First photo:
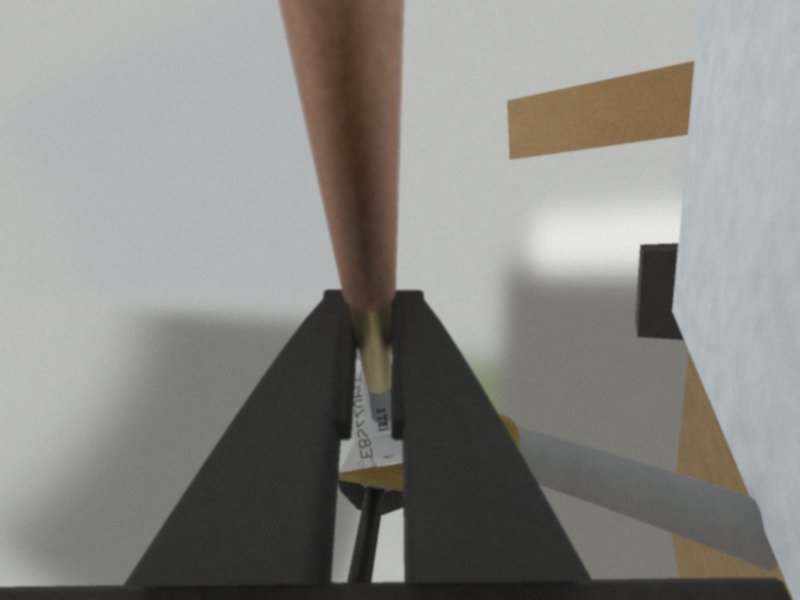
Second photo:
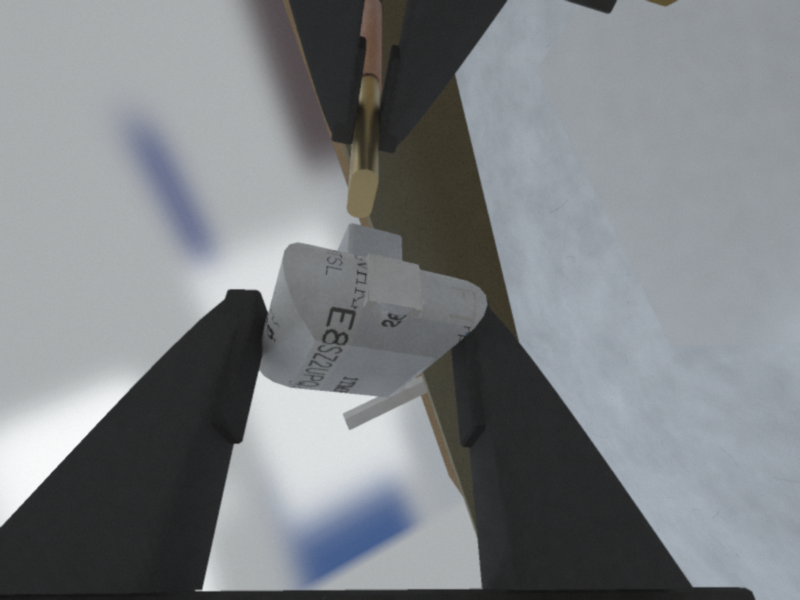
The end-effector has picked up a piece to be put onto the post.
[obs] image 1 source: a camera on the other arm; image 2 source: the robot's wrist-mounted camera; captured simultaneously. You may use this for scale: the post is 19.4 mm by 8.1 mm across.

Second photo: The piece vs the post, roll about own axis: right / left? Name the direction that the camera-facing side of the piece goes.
Right

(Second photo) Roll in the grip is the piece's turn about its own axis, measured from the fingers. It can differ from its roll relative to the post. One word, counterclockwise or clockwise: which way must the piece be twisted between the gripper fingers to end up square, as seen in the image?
counterclockwise

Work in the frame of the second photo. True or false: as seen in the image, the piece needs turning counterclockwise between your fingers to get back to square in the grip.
True

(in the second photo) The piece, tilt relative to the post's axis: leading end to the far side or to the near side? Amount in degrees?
3 deg to the near side

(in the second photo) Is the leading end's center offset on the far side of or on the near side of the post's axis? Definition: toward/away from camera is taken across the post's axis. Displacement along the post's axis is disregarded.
Near side

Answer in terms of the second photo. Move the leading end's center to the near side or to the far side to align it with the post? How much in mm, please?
3 mm to the far side

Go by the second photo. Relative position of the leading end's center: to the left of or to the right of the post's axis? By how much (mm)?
0 mm

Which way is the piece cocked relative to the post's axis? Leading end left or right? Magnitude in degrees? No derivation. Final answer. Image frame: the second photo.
1 deg left

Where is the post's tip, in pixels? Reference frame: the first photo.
[378, 363]

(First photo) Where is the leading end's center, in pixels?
[380, 396]

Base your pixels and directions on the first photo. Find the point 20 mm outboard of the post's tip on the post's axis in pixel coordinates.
[379, 381]

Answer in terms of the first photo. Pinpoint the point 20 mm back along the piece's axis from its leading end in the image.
[382, 406]

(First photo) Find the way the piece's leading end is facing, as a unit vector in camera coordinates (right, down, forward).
[0.00, -0.44, -0.90]

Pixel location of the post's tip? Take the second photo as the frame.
[361, 195]

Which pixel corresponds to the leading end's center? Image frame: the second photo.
[360, 258]

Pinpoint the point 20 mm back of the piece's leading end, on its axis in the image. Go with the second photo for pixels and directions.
[358, 325]

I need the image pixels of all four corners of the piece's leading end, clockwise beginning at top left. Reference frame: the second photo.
[349, 221], [402, 235], [369, 288], [324, 279]

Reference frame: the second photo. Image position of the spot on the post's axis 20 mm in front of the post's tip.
[359, 242]

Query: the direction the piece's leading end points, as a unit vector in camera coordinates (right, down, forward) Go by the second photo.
[-0.03, -0.85, 0.53]

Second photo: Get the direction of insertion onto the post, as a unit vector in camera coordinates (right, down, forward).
[-0.02, -0.82, 0.57]

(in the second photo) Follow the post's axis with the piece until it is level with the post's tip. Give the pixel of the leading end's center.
[363, 187]

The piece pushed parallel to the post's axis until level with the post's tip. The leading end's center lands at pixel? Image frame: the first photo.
[378, 373]

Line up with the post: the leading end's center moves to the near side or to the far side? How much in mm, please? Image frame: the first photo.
3 mm to the far side

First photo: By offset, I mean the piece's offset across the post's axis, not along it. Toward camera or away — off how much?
3 mm toward the camera.

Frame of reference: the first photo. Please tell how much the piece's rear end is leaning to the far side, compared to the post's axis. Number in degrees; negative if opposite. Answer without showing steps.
+2
